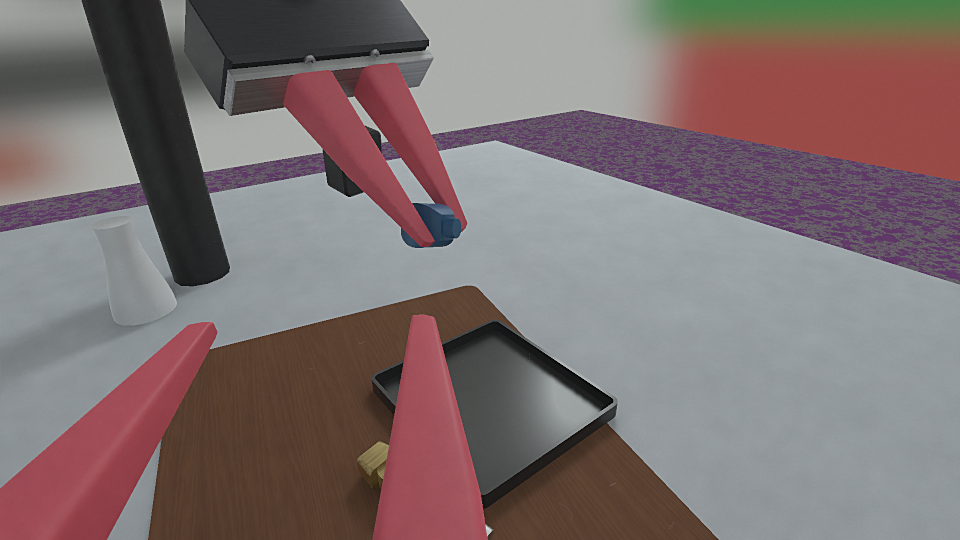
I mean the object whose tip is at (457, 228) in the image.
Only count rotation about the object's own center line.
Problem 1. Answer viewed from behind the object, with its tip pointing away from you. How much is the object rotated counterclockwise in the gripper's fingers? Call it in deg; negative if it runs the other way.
16.7
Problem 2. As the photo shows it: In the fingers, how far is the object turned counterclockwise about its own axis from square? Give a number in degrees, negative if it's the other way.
-16.7
